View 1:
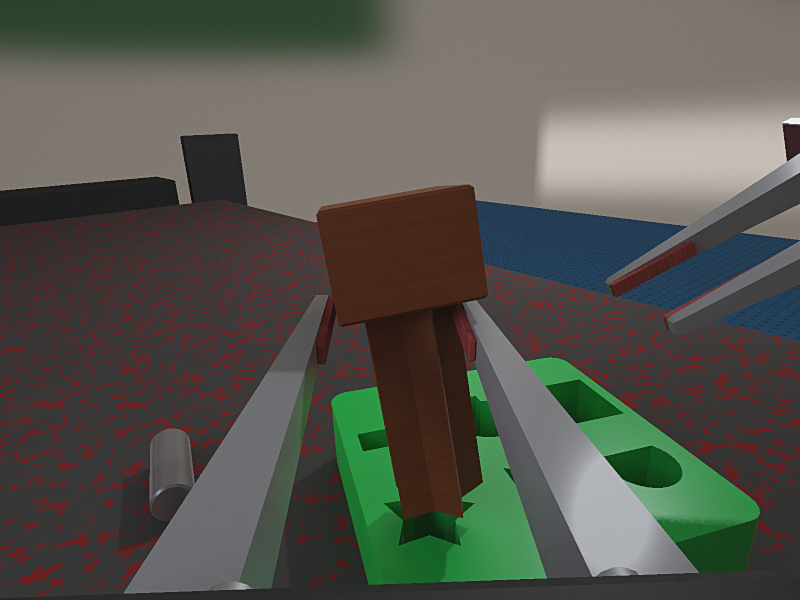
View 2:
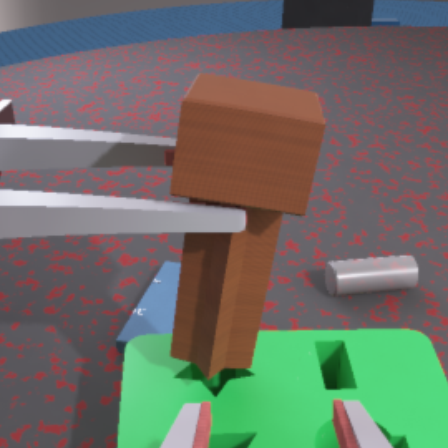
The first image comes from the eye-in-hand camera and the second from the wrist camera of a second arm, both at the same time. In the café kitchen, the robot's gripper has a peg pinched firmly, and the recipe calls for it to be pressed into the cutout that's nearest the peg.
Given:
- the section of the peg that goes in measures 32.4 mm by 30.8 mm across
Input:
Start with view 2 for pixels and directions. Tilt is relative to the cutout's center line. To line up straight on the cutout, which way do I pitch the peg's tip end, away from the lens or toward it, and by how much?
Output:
Away from the lens, 6°

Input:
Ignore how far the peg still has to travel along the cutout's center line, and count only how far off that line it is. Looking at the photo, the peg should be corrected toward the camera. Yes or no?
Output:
No

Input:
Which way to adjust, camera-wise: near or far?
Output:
Far.

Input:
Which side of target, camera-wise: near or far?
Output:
Near.

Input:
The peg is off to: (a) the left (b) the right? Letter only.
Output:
a

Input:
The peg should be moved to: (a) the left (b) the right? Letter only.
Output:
b

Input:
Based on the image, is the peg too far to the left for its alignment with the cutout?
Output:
Yes

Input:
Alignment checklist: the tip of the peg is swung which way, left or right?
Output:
left

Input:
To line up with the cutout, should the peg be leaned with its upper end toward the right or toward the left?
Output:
Its upper end should be leaned toward the left.

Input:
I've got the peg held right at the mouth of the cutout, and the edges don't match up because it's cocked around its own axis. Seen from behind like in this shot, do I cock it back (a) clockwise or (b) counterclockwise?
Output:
b

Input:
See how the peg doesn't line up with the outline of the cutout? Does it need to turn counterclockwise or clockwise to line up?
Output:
counterclockwise

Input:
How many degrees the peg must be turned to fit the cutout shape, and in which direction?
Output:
7° counterclockwise
